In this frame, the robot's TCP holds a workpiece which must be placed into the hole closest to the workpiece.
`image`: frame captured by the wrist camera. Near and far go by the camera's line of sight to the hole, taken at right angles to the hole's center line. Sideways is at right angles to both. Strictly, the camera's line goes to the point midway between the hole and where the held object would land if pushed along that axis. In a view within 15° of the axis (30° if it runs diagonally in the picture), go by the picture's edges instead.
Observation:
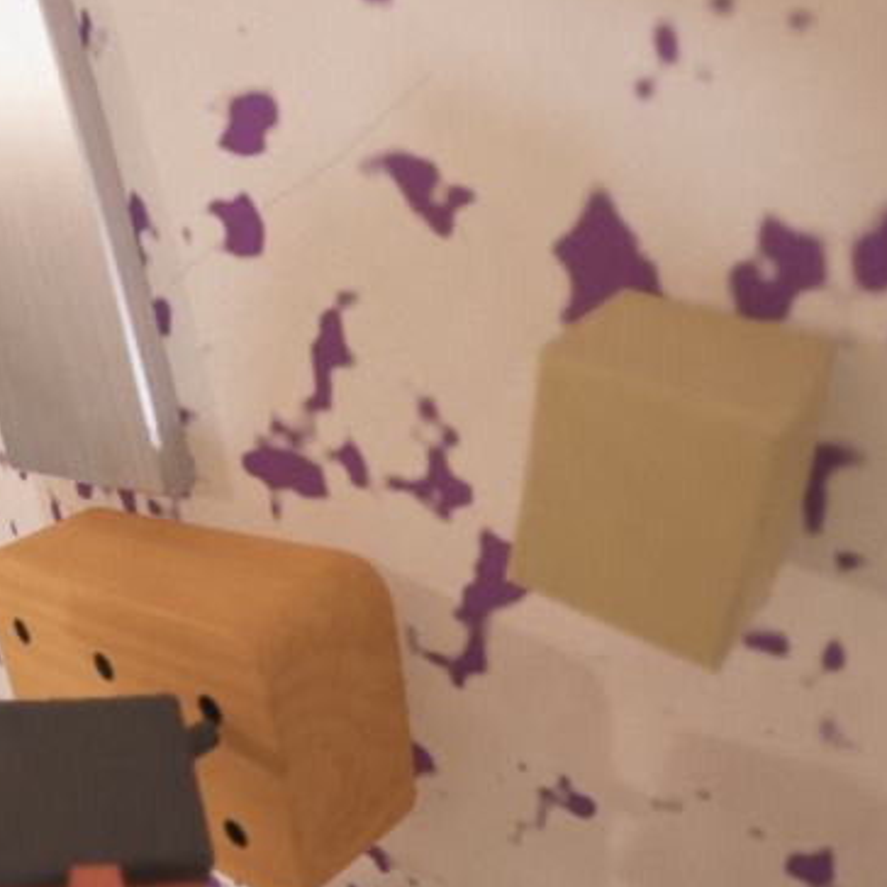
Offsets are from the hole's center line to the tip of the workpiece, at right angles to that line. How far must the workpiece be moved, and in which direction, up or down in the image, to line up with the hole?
2 mm up

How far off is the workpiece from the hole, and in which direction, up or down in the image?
2 mm down
